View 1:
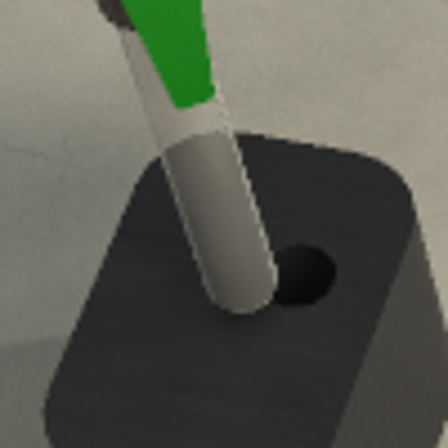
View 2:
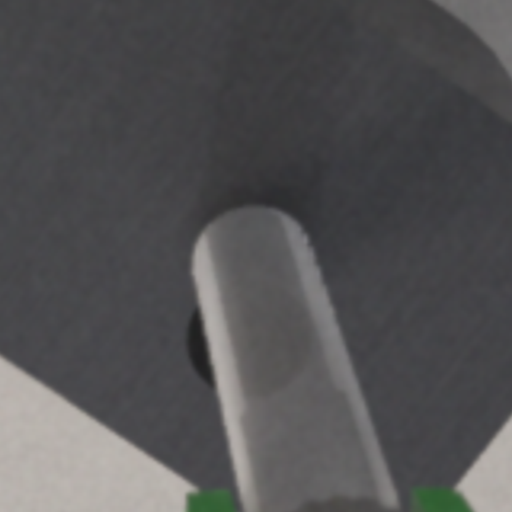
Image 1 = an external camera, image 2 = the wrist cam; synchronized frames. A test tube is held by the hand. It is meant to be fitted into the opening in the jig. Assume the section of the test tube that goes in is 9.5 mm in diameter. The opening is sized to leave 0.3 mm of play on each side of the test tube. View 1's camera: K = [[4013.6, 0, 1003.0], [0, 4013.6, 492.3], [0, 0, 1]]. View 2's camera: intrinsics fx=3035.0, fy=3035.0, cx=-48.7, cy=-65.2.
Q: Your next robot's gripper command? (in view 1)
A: Shift the test tube 7 mm to the right. Then push it straight in.
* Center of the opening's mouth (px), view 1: (298, 276)
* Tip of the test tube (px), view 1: (243, 286)
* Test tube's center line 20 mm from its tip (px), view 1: (214, 198)
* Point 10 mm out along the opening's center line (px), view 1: (284, 232)
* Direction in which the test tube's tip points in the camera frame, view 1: [0.03, 0.52, 0.85]
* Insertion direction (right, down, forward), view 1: [0.03, 0.52, 0.85]
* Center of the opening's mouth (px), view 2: (249, 339)
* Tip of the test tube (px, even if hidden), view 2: (252, 259)
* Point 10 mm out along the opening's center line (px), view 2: (260, 383)
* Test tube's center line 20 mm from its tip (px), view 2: (276, 346)
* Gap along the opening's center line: 2 mm
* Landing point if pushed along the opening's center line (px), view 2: (250, 252)
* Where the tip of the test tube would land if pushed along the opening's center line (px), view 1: (245, 293)
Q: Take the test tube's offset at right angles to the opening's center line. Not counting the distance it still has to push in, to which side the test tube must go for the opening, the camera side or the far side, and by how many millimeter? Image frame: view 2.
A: To the far side, 7 mm.
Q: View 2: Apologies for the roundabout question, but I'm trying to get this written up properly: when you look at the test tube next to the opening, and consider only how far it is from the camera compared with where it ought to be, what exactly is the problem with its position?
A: It's too close to the camera
